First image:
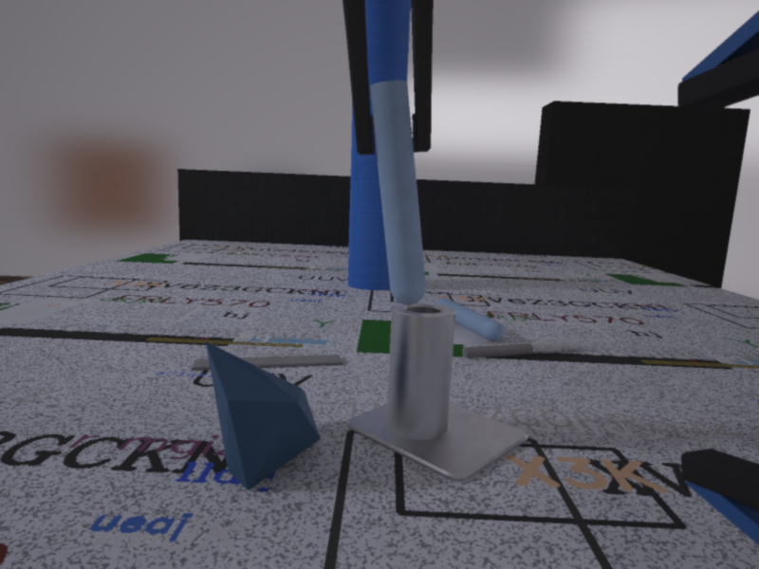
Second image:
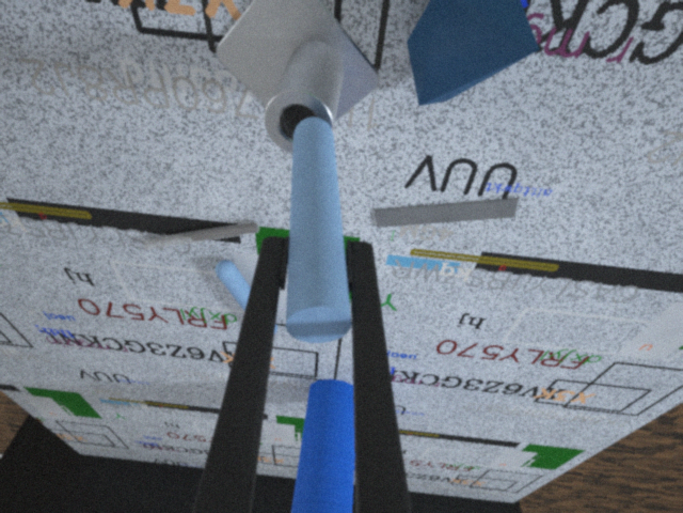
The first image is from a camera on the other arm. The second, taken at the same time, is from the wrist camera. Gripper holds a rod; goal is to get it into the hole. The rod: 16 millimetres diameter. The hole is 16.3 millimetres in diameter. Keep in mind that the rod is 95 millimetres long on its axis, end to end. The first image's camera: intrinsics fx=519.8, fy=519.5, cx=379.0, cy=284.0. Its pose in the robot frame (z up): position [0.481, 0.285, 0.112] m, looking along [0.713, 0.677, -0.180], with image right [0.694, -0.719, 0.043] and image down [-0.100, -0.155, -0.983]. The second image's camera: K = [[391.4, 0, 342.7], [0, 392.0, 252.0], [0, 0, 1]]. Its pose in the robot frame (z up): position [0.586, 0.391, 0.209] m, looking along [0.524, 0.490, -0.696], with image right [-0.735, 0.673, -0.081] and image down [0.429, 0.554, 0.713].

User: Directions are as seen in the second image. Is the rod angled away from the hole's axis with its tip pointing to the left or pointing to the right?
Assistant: Left
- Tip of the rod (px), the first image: [409, 304]
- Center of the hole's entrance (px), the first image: [423, 308]
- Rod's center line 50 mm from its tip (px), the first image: [398, 192]
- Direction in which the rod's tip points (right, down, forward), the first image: [0.10, 0.98, 0.17]
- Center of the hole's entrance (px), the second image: [298, 125]
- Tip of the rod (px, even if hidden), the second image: [313, 128]
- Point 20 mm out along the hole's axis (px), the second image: [290, 150]
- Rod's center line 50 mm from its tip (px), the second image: [315, 206]
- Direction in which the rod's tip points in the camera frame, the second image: [-0.07, -0.72, 0.69]
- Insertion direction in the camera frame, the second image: [0.08, -0.71, 0.70]
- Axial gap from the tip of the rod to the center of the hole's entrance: 2 mm
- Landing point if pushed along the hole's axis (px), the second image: [314, 126]
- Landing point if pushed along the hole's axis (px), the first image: [409, 308]

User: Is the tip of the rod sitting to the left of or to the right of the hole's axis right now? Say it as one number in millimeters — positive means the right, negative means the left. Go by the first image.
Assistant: -6

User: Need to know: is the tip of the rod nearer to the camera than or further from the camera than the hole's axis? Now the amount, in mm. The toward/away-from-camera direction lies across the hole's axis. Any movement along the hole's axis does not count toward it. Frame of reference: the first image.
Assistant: Nearer, 1 mm
